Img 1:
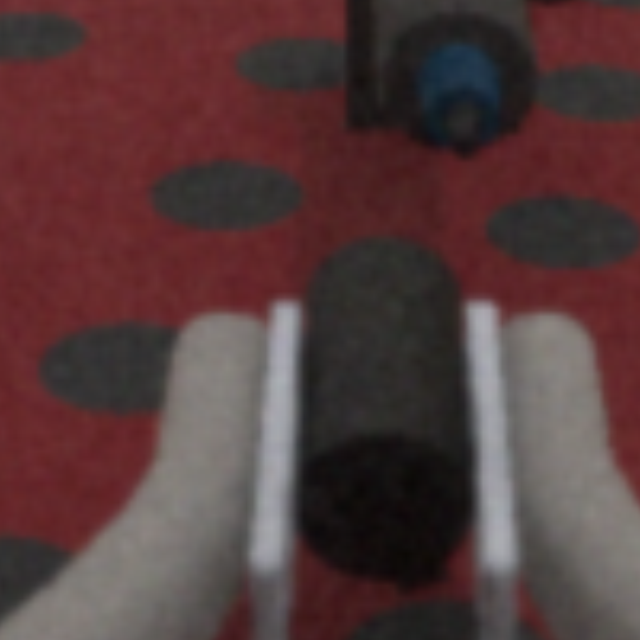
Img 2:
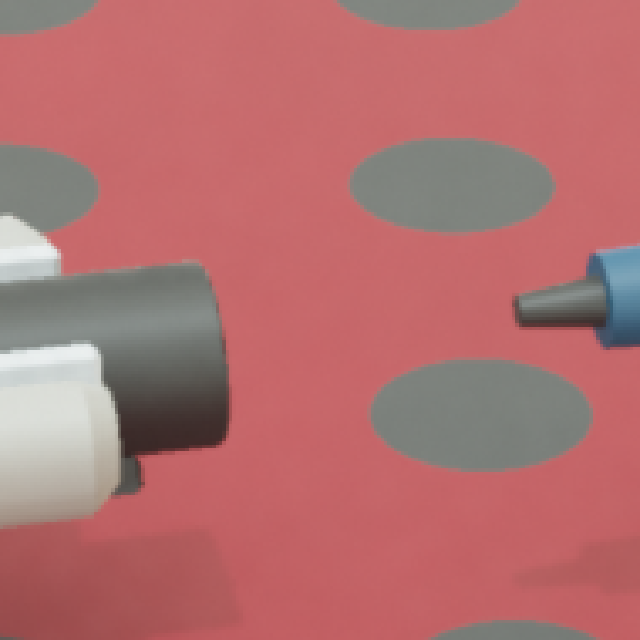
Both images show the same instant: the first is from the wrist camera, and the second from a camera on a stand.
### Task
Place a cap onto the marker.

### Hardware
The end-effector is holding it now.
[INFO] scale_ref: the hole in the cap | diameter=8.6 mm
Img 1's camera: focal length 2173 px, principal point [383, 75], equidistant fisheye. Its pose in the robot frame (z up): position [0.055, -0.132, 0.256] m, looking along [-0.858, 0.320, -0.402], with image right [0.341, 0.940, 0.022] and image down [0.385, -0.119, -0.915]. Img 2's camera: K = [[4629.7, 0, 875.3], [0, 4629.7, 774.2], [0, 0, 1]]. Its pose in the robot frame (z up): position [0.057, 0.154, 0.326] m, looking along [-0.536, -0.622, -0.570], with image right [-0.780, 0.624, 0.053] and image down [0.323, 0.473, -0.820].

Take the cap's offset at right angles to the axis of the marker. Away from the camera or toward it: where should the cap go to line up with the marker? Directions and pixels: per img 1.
Toward it
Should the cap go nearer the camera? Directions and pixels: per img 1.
Yes
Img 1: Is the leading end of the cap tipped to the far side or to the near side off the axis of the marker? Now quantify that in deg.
0°
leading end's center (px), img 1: [383, 303]
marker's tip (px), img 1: [465, 148]
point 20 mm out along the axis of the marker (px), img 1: [477, 260]
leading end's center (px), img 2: [211, 353]
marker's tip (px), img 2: [517, 311]
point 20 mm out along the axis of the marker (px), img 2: [220, 348]
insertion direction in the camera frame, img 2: [0.94, -0.15, 0.30]
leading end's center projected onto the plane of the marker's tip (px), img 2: [487, 319]
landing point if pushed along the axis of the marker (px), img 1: [380, 194]
